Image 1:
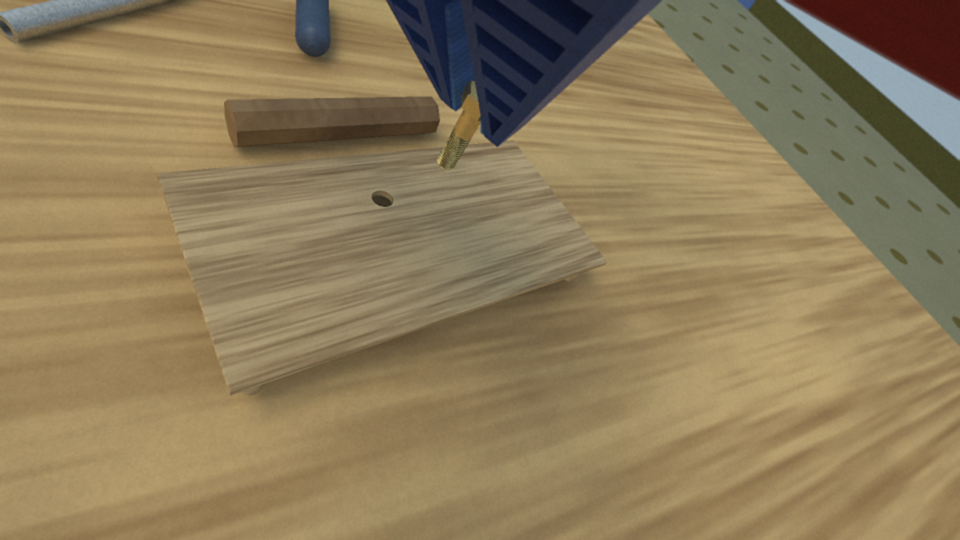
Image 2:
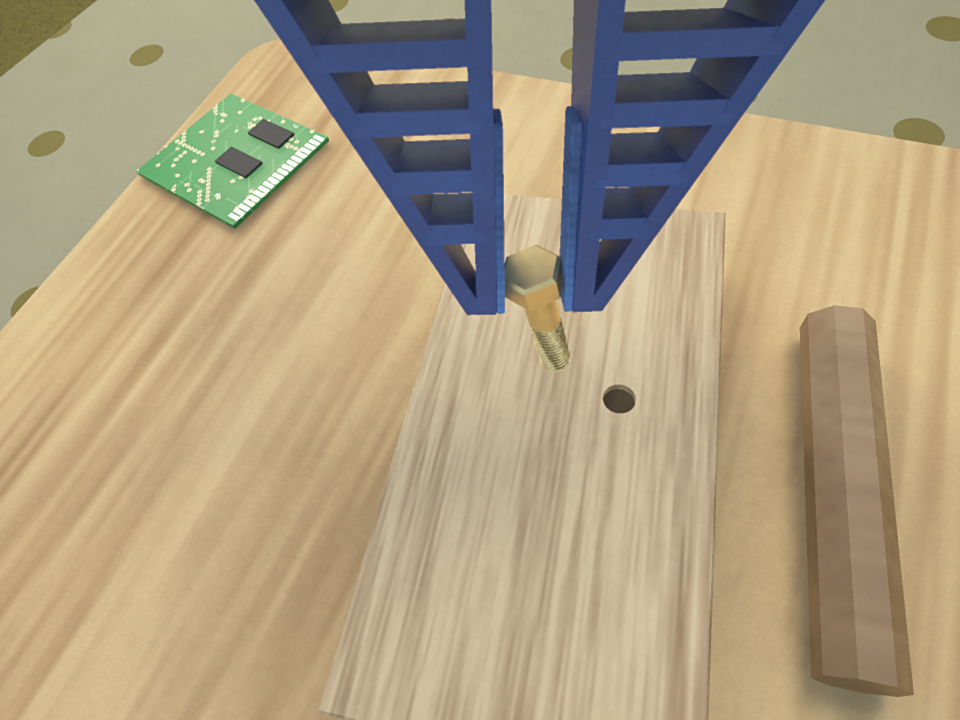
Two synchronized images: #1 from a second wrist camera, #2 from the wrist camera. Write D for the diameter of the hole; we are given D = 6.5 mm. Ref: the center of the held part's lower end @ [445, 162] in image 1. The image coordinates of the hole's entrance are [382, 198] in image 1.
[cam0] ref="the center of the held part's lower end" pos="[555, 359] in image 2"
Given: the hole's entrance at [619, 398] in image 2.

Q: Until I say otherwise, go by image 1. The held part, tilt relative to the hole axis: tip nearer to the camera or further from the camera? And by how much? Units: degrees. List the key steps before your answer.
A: If it were straight, the held part would be seen about 53° from end-on
It's seen about 46° from end-on
Its upper end leans 53 - 46 = 7° nearer to the camera, so its tip points further from the camera
Answer: 7° further
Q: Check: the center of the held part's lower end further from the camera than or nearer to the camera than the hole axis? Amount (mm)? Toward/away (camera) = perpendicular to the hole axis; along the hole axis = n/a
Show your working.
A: Image 1: tip at [445, 162], hole at [382, 198]
Image 2: tip at [555, 359], hole at [619, 398]
Let g be the gap along the axis, d the offset away from image 1's camera, and s the offset to the right in image 1
s ≈ 12.6 mm
In image 1 it looks 13.5 mm out along the axis: 0.72 g + 0.69 d - 0.04 s = 13.5
In image 2 it looks 4.3 mm out along the axis: 0.46 g - 0.53 d - 0.71 s = 4.3
Solving: g = 23.7 mm, d = -4.4 mm
Answer: 4.4 mm nearer
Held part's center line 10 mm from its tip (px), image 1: [460, 136]
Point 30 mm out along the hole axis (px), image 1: [408, 114]
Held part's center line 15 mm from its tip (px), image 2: [540, 305]
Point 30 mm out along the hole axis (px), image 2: [635, 313]
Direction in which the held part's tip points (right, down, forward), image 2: [0.25, 0.54, 0.80]
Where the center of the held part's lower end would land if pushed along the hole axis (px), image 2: [555, 420]
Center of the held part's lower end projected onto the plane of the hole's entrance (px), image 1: [420, 224]
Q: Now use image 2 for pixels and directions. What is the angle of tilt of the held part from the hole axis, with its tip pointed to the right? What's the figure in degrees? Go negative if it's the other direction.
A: 9
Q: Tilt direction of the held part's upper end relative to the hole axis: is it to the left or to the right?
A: Left
